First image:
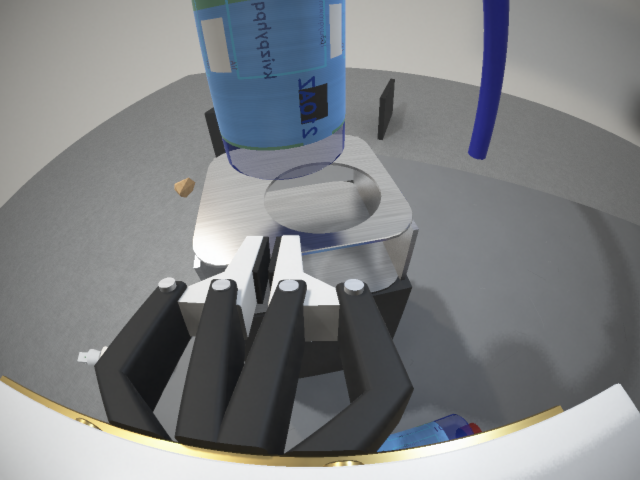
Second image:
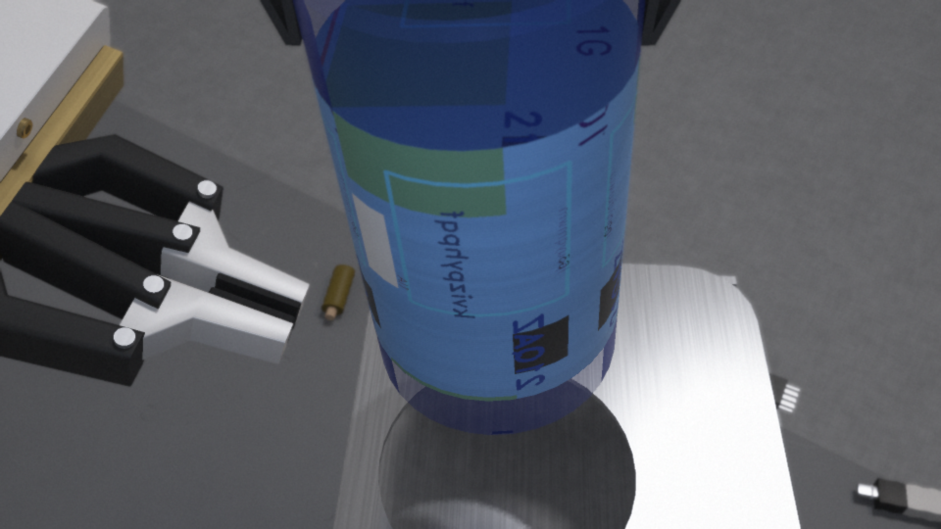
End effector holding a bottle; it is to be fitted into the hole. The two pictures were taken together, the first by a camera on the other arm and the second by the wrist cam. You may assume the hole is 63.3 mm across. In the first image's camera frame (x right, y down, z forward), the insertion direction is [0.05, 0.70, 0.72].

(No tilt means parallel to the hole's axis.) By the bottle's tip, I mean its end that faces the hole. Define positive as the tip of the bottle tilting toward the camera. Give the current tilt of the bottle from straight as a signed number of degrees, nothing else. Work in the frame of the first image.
-4.0
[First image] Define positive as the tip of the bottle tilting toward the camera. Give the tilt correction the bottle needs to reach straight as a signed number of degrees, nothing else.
4.0
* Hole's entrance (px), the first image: x=322, y=192
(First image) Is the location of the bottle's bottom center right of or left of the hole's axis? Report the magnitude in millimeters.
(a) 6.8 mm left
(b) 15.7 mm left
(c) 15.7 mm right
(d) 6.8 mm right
b
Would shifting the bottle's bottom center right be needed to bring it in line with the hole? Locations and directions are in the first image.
Yes
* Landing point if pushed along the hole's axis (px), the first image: x=292, y=200
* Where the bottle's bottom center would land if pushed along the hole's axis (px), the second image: x=494, y=410
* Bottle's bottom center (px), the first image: x=285, y=147
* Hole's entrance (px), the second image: x=507, y=467
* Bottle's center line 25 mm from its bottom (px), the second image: x=491, y=266
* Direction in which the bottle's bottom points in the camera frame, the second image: [0.07, 0.66, 0.75]
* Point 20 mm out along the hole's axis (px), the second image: x=510, y=425
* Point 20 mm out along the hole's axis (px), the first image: x=320, y=159
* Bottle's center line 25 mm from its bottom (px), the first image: x=279, y=96
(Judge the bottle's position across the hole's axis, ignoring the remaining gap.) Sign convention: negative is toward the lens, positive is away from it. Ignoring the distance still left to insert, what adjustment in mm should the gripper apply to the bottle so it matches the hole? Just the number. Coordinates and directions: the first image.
5.2
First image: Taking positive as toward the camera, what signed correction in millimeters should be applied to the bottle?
-5.2 mm
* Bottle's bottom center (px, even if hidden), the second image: x=497, y=337
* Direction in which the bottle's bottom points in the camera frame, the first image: [0.04, 0.64, 0.76]
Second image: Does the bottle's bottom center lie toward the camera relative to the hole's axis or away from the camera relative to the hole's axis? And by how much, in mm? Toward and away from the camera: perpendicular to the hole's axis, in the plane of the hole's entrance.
16.1 mm away
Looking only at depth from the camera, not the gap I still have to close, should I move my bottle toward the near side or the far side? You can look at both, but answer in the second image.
Toward the near side.
